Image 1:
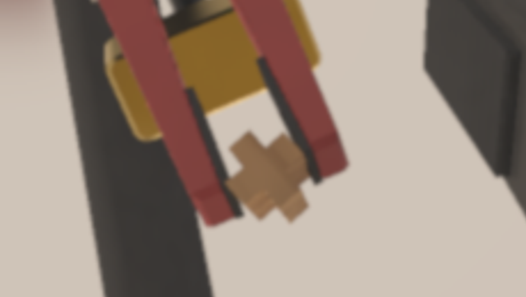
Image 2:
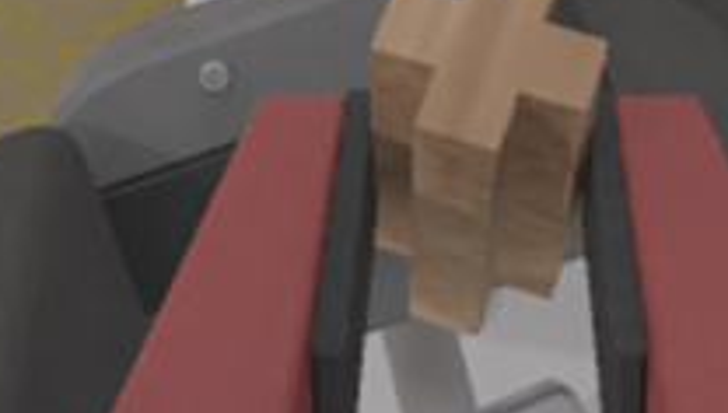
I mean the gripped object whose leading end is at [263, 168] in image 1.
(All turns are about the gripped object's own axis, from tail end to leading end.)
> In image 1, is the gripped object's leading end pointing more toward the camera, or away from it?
toward

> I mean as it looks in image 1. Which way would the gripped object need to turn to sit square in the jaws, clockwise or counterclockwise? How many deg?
clockwise, 17.5°

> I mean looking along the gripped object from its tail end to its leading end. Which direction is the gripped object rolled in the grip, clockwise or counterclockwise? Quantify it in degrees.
clockwise, 17.5°

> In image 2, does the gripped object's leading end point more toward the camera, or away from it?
away

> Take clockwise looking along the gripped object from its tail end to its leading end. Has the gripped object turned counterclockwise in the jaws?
no
